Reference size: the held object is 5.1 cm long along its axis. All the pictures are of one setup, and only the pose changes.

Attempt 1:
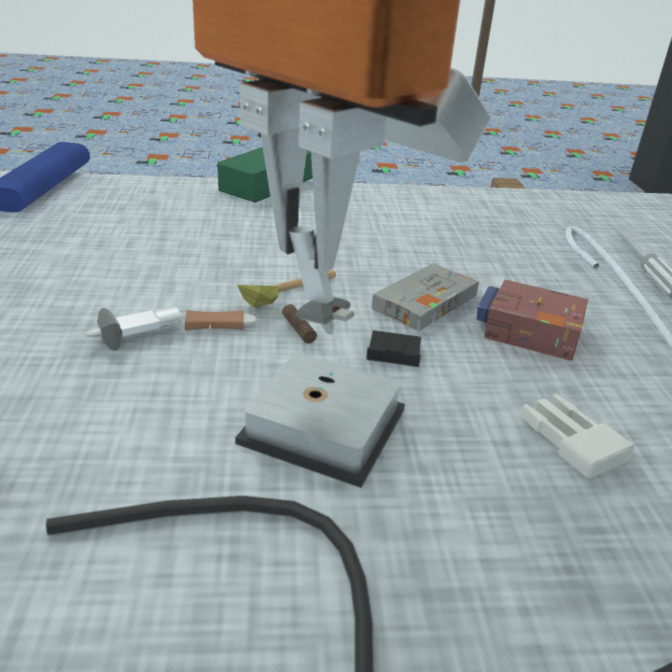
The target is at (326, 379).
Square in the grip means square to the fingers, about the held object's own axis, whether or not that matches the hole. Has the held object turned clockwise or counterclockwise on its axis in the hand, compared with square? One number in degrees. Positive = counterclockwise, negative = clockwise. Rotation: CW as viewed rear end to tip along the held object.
1

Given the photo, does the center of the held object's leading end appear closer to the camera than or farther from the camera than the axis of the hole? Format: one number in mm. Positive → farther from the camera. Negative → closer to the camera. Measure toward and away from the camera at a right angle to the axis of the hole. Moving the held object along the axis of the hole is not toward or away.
0.0

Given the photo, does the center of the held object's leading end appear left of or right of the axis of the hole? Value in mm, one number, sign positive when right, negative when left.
0.0
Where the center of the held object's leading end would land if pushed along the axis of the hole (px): (326, 379)

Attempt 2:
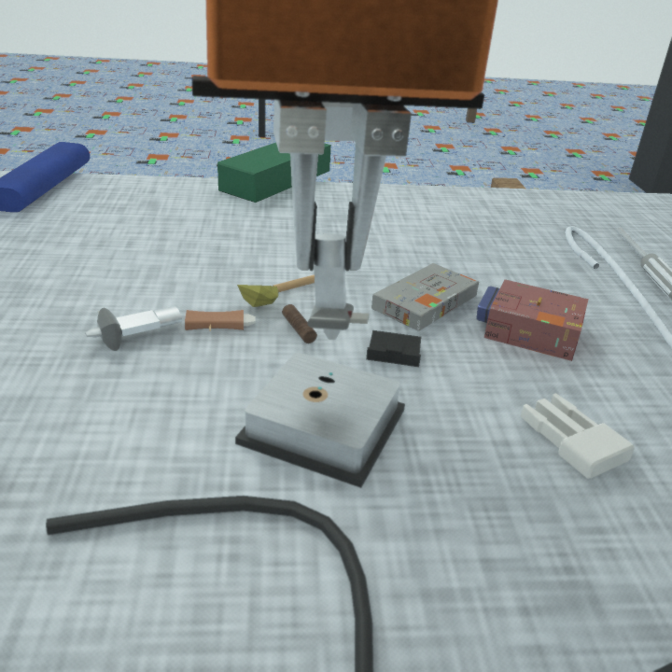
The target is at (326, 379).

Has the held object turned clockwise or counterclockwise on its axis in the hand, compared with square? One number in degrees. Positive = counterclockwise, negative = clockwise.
-18

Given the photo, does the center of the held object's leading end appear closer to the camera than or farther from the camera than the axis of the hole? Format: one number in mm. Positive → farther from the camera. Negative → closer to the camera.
3.4

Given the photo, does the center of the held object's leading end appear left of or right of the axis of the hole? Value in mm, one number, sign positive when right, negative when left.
1.2
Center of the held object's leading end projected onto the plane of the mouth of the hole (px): (329, 375)

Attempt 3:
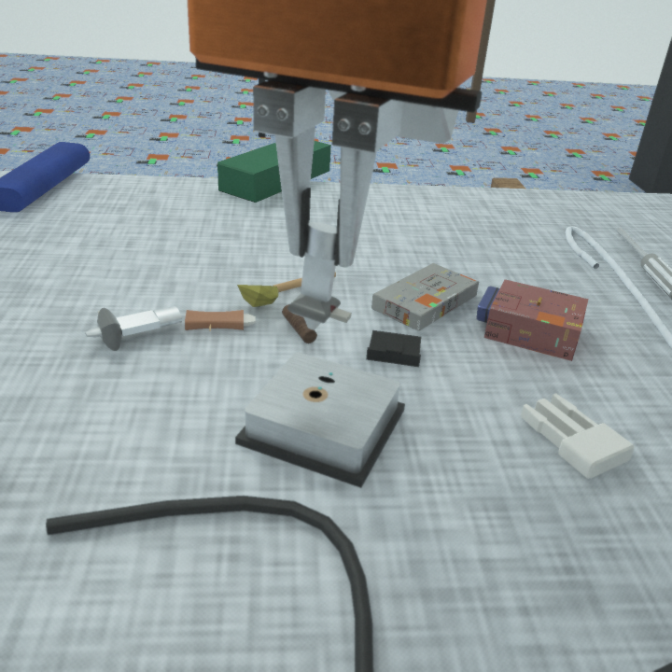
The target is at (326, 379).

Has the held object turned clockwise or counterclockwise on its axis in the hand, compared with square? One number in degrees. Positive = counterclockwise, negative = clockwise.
0

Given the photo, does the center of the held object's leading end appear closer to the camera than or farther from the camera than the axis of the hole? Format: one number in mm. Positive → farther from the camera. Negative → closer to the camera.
2.8

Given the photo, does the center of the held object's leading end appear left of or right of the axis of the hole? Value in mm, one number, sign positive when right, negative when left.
-8.6
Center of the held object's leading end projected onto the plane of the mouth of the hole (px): (309, 375)

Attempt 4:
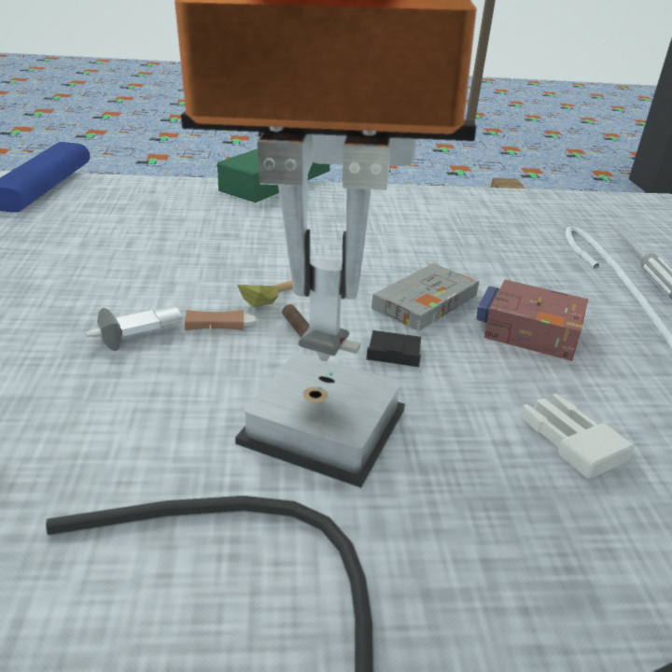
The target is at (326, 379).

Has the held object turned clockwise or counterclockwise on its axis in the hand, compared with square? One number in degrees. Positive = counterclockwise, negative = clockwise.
-16

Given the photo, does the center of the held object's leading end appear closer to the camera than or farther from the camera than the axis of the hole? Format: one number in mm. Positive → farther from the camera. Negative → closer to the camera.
0.9

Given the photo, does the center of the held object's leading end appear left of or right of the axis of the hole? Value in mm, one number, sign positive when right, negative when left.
-2.2
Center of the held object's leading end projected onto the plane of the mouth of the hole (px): (322, 378)

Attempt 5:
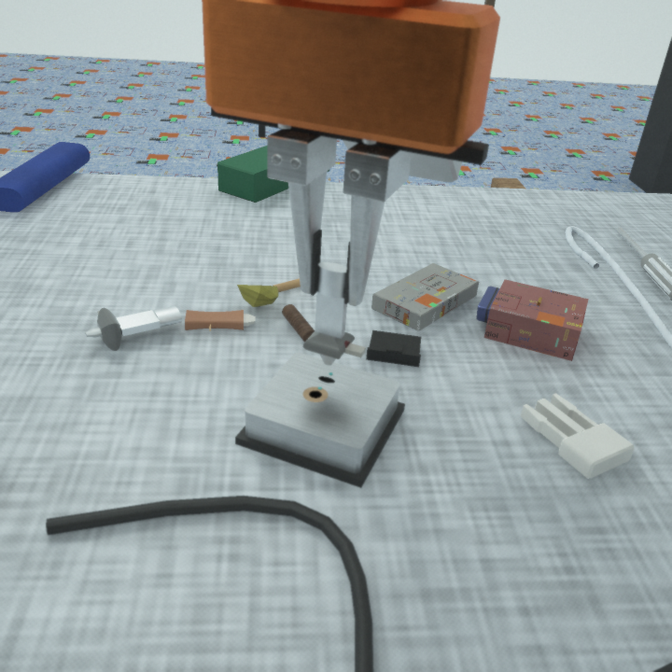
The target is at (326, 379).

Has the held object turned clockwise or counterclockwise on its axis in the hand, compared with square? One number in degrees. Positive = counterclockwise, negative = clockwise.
0

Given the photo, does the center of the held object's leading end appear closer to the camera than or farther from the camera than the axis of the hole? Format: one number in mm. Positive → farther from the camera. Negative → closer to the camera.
0.0

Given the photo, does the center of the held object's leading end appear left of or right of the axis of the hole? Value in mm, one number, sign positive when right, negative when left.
0.0
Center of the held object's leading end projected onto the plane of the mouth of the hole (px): (326, 379)

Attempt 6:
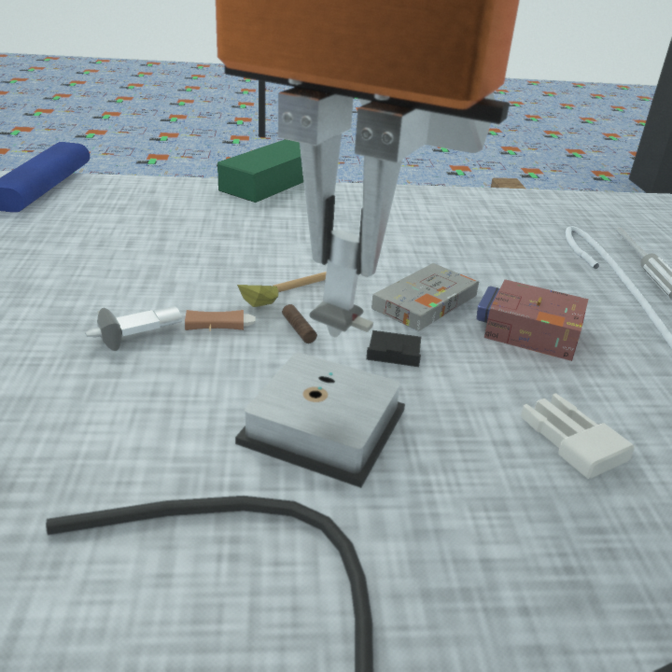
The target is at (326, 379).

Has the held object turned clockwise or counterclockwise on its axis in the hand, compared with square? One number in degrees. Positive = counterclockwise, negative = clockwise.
0

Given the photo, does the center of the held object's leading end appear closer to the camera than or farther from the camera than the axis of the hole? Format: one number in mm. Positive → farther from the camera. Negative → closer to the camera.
-0.6

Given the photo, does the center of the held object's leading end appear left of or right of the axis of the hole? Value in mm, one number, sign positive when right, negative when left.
1.8
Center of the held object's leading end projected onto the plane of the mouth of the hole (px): (330, 380)

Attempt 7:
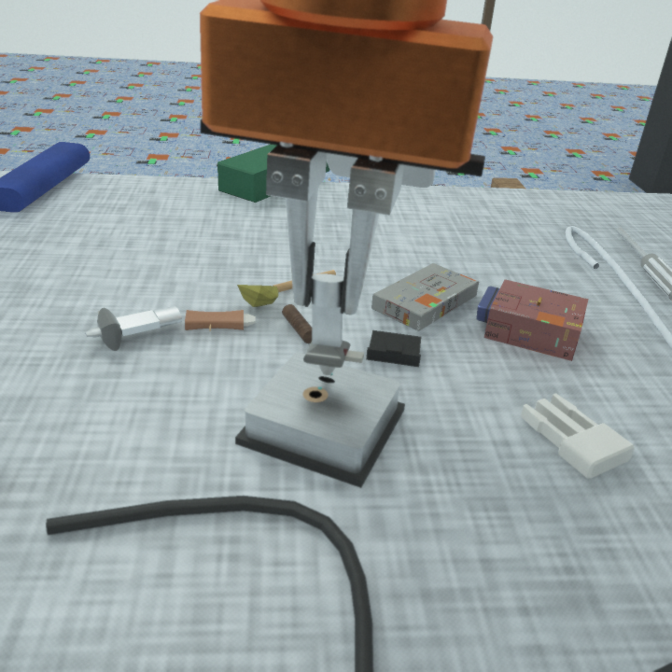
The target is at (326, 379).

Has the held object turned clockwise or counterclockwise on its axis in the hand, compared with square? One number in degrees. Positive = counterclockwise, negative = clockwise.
0

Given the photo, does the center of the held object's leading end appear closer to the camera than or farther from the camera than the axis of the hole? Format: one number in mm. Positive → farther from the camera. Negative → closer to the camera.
0.0

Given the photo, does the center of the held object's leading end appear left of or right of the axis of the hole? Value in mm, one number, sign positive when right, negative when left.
0.0
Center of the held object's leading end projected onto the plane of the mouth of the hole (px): (326, 379)

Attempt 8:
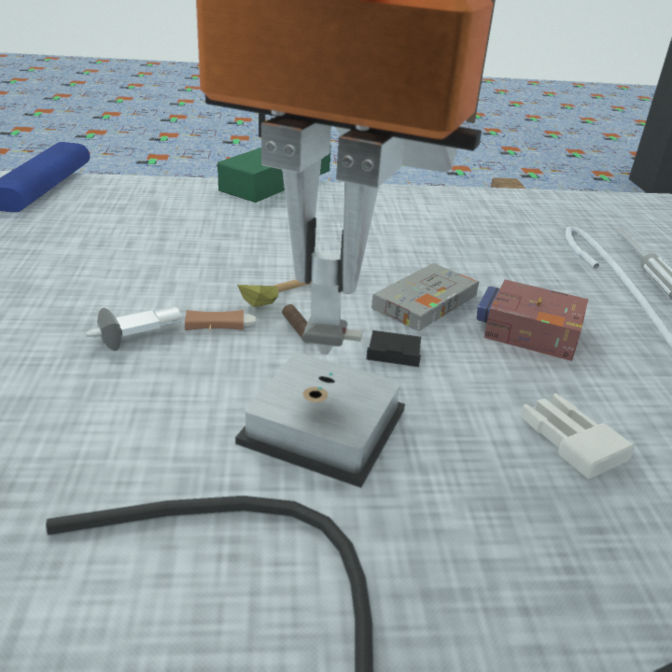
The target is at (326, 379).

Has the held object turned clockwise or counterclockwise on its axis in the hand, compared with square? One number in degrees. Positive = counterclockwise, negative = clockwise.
14

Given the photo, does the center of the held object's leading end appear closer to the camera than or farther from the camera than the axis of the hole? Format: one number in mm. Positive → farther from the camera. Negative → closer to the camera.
3.0

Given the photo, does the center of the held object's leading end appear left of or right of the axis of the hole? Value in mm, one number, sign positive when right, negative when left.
-1.8
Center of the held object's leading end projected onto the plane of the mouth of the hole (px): (323, 375)
